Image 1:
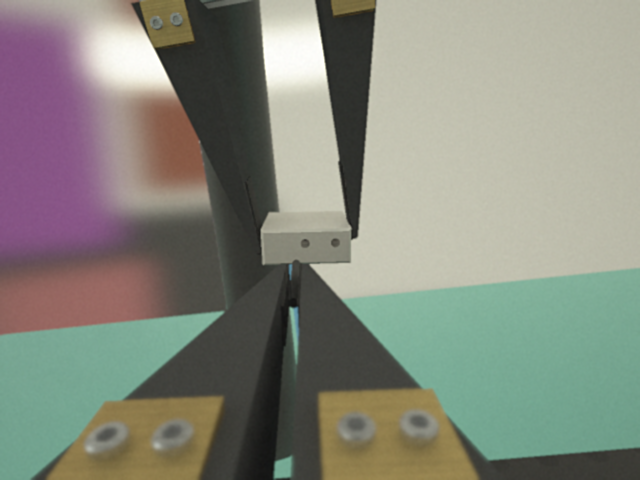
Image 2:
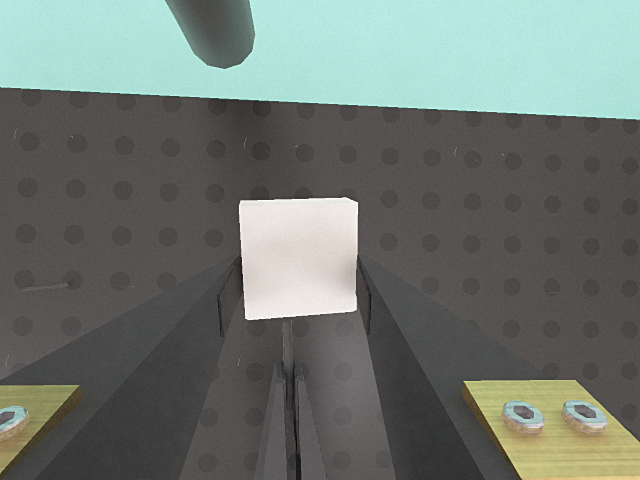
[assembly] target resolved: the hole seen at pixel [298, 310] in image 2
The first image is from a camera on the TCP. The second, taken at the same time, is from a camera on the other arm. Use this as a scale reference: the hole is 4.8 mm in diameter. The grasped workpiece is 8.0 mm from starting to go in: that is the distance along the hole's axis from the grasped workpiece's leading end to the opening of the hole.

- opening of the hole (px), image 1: (305, 243)
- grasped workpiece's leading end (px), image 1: (296, 263)
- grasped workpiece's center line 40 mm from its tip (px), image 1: (293, 297)
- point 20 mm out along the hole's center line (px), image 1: (305, 255)
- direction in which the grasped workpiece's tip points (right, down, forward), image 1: [-0.04, -0.27, 0.96]
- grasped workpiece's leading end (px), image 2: (287, 320)
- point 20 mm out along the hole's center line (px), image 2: (299, 352)
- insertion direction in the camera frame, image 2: [-0.01, -0.98, -0.22]
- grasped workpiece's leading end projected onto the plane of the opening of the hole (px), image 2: (286, 303)
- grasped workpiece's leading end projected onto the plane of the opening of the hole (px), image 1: (296, 258)
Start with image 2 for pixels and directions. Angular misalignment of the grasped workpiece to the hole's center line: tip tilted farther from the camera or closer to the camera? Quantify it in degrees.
0°
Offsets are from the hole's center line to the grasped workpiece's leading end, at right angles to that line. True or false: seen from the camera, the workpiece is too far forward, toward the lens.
False
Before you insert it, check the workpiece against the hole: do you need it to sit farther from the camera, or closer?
Closer
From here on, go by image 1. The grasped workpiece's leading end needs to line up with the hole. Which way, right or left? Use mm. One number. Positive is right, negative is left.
4.0
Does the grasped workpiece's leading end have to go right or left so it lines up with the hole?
right
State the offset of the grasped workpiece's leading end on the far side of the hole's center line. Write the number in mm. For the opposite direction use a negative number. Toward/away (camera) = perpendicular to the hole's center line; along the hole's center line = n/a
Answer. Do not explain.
8.1
